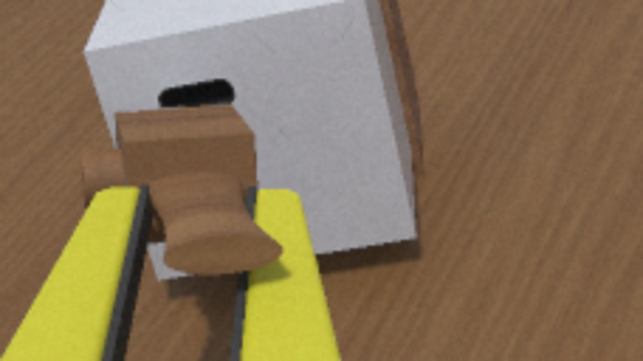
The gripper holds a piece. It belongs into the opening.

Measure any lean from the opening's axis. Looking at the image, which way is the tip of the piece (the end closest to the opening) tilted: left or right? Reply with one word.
left
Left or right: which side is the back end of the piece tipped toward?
Right
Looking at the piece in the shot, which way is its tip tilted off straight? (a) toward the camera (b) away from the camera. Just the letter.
b
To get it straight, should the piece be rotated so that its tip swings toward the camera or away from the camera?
Toward the camera
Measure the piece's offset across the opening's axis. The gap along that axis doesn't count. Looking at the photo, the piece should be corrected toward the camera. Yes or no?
Yes
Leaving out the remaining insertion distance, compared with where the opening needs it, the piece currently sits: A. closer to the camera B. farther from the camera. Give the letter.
B
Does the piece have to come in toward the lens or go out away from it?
in
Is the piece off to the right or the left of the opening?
It's off to the left.
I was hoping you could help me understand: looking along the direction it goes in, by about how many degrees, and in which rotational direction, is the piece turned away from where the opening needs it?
12.2° clockwise
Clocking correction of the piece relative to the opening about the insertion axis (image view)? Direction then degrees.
CCW 12.2 deg
